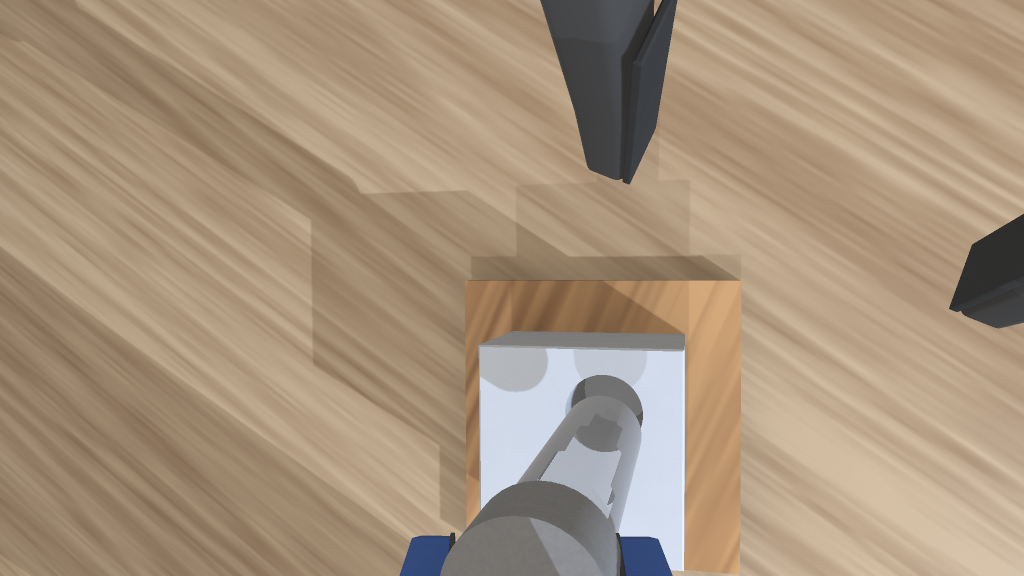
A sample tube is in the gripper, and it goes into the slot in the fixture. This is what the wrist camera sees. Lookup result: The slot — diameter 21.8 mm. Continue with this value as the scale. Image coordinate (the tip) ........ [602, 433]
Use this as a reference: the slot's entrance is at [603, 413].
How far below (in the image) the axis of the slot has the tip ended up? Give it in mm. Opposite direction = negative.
+1.6

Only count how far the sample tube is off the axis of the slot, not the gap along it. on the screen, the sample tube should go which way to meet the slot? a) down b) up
b
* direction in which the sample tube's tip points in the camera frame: [0.24, -0.06, 0.97]
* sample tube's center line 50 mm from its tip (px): [569, 502]
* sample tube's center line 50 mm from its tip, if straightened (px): [571, 495]

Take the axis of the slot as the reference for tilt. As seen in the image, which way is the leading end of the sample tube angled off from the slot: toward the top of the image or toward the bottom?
top

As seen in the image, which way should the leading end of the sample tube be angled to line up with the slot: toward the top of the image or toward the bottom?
bottom

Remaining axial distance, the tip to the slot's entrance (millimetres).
Unclear when looking along the axis: about 13 to 34 mm. A side view would help.
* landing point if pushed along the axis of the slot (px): [609, 419]
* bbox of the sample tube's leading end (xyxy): [567, 398, 637, 468]
